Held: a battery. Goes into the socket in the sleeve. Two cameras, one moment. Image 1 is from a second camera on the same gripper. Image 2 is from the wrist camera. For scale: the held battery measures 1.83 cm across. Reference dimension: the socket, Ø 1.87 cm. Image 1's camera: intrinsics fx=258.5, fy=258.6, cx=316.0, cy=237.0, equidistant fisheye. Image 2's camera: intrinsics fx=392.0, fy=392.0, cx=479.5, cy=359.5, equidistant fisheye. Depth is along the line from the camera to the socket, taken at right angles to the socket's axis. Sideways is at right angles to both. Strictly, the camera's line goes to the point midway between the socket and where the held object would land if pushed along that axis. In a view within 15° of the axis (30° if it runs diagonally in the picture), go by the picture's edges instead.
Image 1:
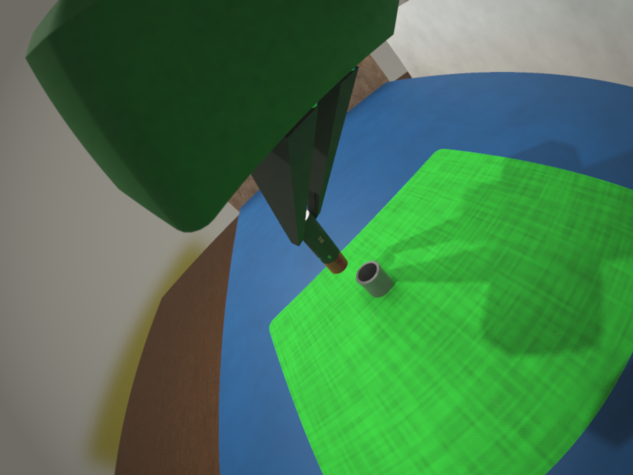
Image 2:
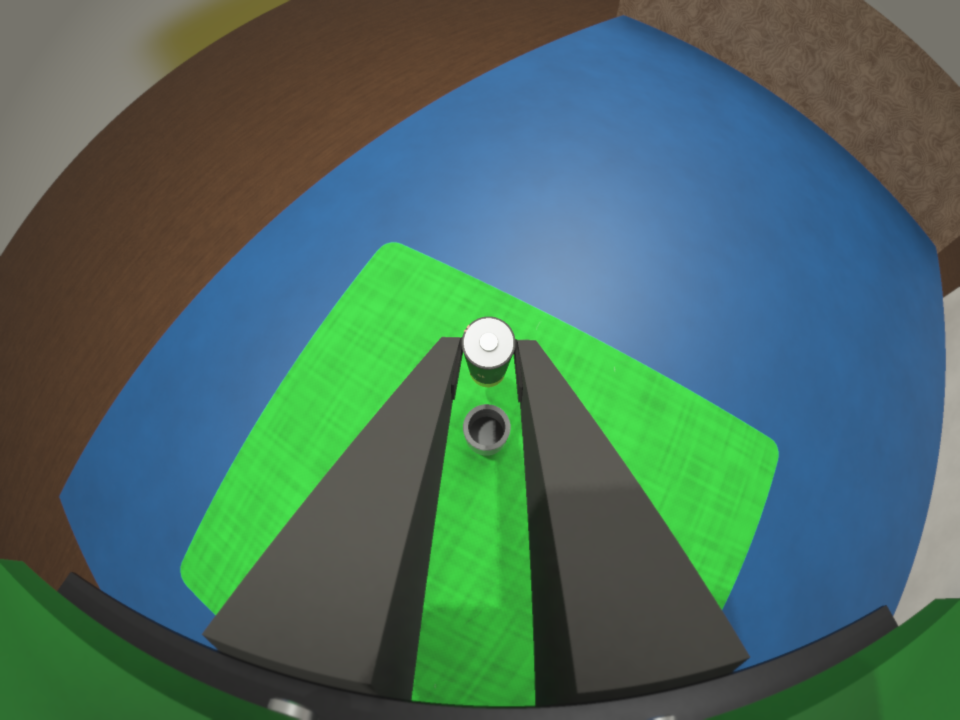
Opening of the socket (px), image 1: (367, 272)
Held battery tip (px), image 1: (338, 265)
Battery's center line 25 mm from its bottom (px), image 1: (325, 249)
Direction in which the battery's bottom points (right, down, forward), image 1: [0.50, 0.61, 0.61]
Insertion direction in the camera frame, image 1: [0.63, 0.62, 0.47]
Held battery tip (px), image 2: (487, 369)
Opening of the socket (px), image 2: (486, 427)
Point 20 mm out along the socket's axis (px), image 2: (487, 419)
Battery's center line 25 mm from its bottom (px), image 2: (487, 361)
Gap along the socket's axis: 9 mm
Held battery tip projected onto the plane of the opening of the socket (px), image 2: (487, 374)
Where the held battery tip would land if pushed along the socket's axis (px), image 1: (344, 270)
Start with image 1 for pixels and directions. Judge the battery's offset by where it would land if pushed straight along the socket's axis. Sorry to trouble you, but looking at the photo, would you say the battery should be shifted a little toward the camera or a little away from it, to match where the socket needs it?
toward
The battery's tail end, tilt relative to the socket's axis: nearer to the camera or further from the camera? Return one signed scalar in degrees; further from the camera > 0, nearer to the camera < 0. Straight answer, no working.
-9
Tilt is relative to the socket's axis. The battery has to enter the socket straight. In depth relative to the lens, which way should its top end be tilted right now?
Away from the lens
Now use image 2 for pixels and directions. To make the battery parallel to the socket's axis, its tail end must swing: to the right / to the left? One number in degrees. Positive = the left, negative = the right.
0
